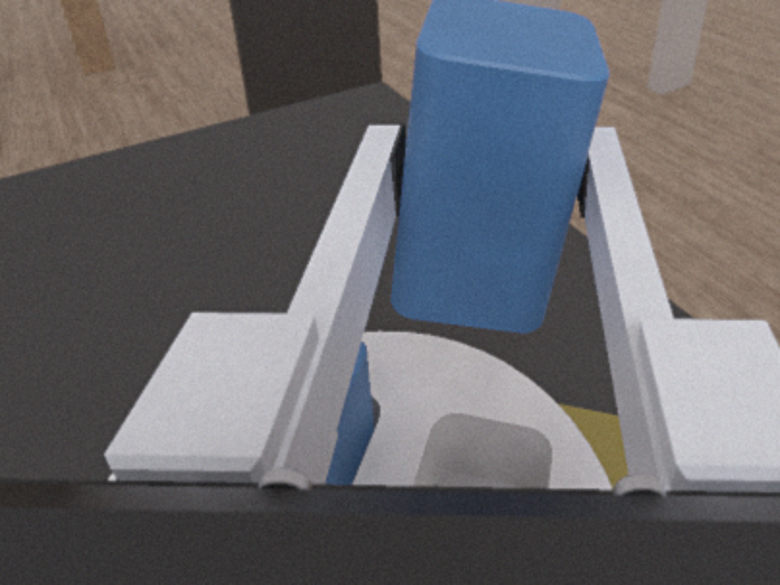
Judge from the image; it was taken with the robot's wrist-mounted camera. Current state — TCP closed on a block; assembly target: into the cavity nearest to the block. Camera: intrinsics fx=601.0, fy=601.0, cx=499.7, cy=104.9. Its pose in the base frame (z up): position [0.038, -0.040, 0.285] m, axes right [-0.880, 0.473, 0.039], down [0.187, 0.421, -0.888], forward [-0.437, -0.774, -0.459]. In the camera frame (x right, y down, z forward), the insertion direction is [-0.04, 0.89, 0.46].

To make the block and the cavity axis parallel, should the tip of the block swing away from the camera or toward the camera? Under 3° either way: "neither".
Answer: neither
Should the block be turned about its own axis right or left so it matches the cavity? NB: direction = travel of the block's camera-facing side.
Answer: left
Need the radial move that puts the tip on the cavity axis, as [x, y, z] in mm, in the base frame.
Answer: [-3.7, 4.6, 0.0]
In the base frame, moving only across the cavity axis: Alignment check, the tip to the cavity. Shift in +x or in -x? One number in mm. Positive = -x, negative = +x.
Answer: +3.7
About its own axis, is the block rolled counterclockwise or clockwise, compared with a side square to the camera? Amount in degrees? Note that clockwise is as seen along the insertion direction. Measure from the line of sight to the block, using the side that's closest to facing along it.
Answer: counterclockwise, 4°
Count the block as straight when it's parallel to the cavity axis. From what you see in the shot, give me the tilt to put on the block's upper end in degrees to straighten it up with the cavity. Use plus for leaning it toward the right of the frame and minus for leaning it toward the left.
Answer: -7°
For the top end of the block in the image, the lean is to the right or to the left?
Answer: right
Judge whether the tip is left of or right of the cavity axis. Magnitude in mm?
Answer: left, 5.4 mm
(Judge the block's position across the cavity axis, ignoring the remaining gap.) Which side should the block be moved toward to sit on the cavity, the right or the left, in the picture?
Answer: right
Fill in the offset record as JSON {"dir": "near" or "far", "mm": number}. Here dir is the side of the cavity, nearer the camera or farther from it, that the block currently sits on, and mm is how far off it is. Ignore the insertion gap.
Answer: {"dir": "far", "mm": 2.4}
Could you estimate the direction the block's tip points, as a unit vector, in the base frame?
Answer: [0.10, -0.07, -0.99]
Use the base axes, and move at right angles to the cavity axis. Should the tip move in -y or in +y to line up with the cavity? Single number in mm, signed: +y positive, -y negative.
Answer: +4.6
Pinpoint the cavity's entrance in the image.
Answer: (482, 479)
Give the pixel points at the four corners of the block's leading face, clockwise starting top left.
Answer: (412, 218), (536, 235), (541, 335), (389, 315)
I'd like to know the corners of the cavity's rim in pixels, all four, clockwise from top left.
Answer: (437, 408), (555, 432), (538, 570), (396, 535)
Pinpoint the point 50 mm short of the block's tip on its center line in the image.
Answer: (499, 110)
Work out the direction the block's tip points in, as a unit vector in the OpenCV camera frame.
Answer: [-0.16, 0.87, 0.46]
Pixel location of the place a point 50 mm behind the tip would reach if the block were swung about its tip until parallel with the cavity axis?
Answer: (474, 107)
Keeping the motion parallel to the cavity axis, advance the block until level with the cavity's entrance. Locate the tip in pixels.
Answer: (466, 472)
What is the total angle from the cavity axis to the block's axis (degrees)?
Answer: 7°
